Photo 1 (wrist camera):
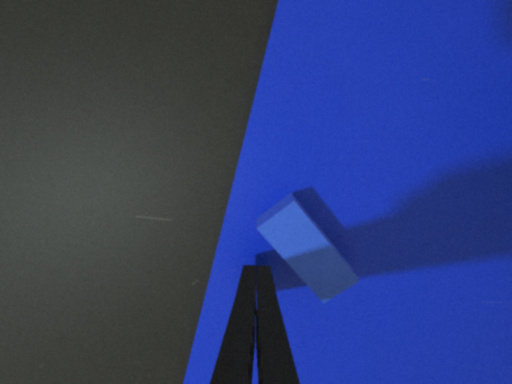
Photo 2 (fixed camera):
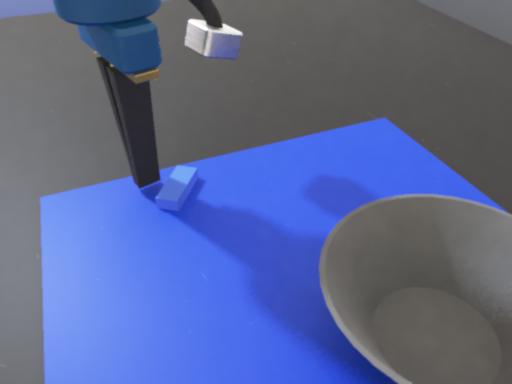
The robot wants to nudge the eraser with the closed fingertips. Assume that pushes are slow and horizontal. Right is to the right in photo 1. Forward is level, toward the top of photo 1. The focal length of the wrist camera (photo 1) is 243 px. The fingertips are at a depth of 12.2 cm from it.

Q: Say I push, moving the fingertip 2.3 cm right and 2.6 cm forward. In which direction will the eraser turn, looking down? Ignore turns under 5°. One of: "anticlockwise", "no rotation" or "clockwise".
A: clockwise

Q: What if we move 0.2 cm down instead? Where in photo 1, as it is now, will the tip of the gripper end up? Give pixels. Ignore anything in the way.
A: (256, 282)
